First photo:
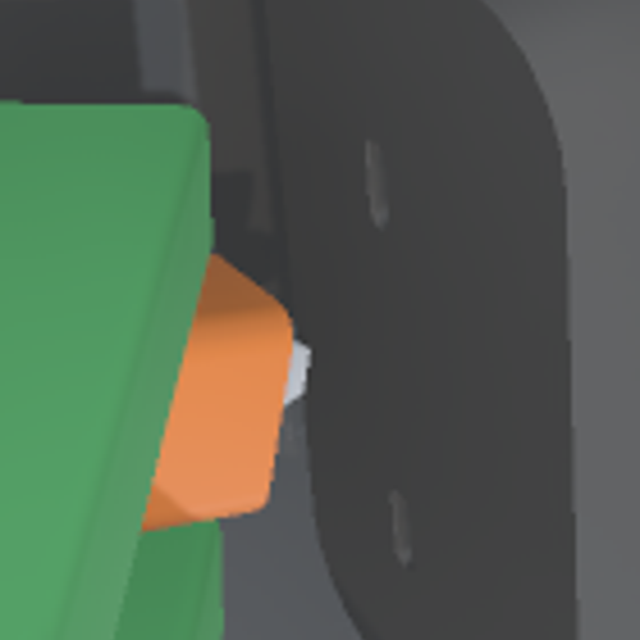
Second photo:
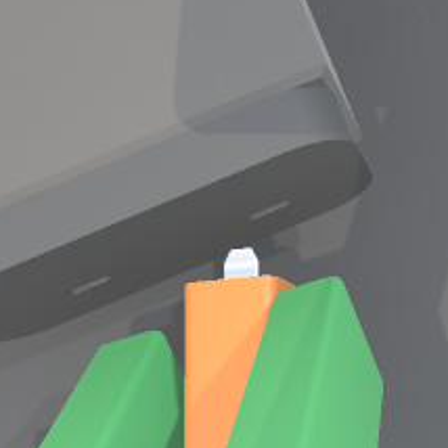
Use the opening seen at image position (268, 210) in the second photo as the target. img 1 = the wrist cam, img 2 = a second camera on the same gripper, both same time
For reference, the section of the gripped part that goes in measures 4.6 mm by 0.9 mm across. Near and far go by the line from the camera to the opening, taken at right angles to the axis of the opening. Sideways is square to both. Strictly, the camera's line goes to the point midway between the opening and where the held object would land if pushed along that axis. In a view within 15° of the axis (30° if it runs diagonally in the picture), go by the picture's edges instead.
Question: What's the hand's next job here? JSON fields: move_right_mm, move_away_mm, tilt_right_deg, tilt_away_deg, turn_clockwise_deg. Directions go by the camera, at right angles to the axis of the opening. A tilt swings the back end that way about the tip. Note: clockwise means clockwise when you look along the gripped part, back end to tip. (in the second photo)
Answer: {"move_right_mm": 4.8, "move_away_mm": -9.0, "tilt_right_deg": 19, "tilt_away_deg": -4, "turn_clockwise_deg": 6}
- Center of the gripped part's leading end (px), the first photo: [303, 370]
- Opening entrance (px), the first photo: [402, 531]
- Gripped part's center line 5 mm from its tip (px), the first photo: [225, 381]
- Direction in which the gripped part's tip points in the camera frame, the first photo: [0.78, 0.00, 0.63]
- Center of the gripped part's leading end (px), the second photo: [241, 249]
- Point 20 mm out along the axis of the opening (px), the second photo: [326, 366]
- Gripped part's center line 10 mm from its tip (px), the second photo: [241, 328]
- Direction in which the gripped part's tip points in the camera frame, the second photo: [-0.06, -0.96, 0.29]
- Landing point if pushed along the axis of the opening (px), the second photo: [239, 245]
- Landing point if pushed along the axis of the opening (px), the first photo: [313, 365]
